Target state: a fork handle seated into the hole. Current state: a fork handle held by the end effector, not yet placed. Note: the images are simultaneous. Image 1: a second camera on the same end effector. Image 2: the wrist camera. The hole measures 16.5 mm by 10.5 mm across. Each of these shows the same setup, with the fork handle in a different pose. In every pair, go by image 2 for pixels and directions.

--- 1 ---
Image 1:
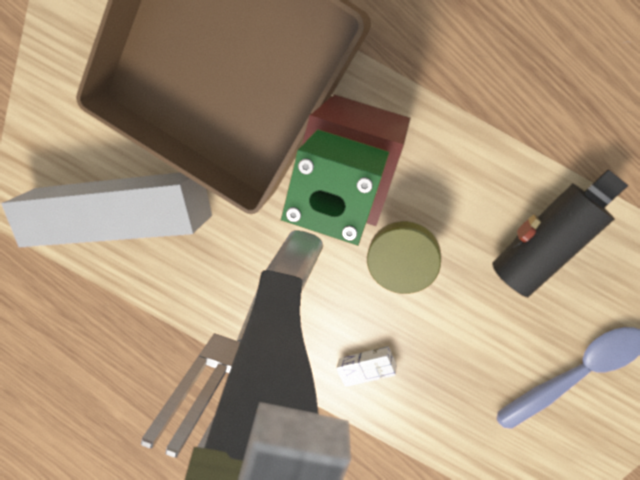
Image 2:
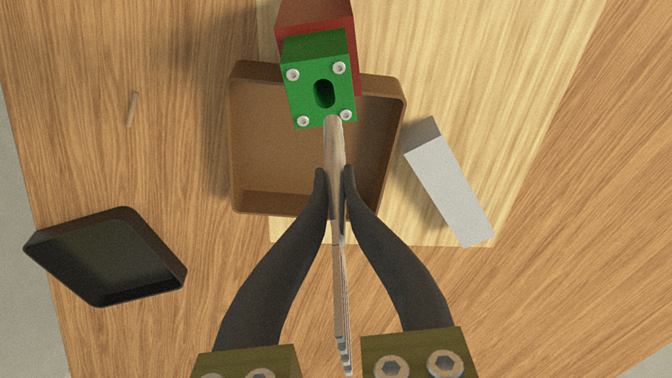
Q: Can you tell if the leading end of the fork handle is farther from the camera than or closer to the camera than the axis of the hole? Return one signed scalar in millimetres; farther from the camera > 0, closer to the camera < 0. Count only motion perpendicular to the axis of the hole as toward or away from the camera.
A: +0.4

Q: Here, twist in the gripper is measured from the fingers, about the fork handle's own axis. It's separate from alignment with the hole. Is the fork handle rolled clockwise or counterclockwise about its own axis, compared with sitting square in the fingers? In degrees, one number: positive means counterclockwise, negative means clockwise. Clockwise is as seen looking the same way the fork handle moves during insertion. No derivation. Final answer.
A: 0.0

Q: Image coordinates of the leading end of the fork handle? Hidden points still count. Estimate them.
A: (333, 123)

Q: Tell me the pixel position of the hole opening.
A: (324, 94)

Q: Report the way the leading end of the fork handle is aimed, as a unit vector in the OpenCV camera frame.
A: [-0.03, -0.63, 0.78]

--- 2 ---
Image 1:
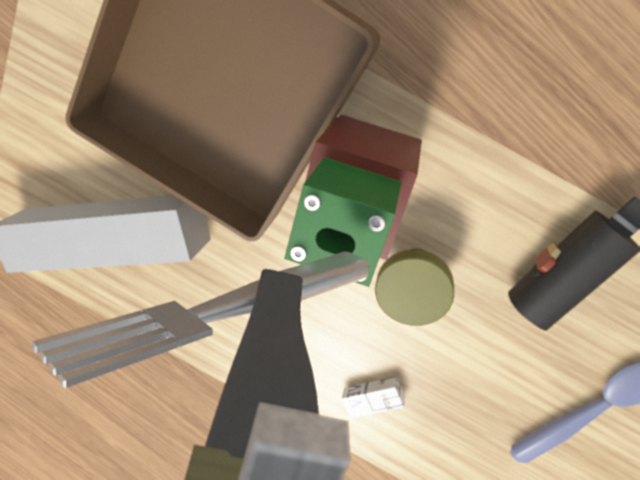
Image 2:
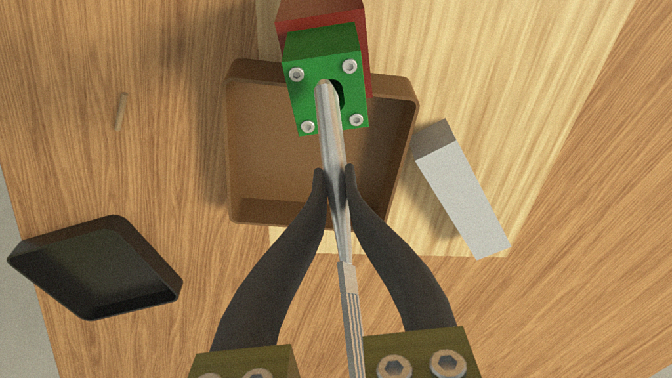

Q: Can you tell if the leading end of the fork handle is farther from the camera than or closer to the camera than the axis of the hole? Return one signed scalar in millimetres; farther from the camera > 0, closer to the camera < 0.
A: -11.6

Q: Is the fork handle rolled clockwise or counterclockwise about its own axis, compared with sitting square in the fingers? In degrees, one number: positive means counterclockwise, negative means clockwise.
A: +9.5

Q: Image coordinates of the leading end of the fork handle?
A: (325, 84)

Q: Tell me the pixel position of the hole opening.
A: (332, 96)

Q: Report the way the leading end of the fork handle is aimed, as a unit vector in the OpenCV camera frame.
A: [-0.11, -0.94, 0.31]
